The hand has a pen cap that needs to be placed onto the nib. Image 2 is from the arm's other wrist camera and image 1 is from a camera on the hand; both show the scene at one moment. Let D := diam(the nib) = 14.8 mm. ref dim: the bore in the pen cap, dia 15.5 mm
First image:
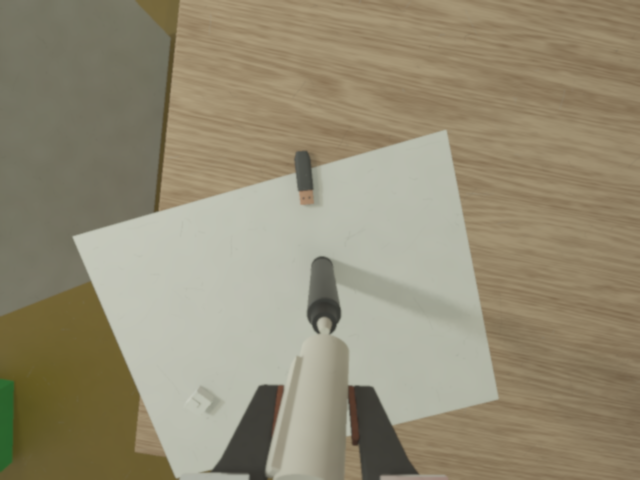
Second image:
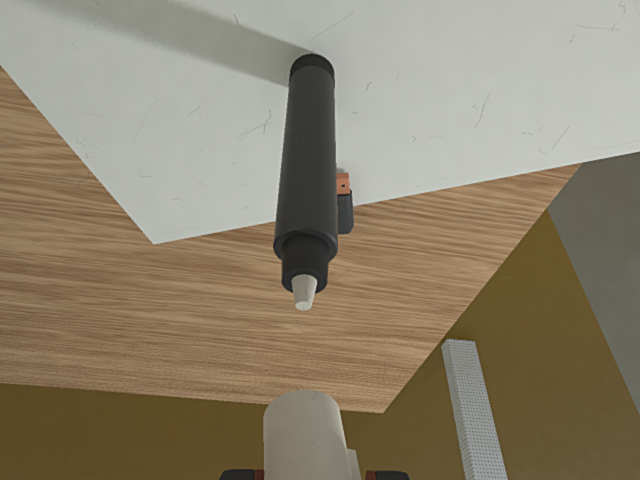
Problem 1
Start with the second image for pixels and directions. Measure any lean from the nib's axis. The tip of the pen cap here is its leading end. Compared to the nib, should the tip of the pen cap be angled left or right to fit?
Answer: Right.

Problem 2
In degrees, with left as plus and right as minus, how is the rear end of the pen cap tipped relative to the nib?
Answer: -6°

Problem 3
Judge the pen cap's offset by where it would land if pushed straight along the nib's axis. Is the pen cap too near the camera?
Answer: No

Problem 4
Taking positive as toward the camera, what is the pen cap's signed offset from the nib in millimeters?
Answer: -6 mm

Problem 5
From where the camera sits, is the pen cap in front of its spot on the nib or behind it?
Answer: behind

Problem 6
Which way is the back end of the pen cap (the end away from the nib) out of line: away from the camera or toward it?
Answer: Toward it

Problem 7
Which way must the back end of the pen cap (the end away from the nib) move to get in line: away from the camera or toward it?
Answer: Away from the camera
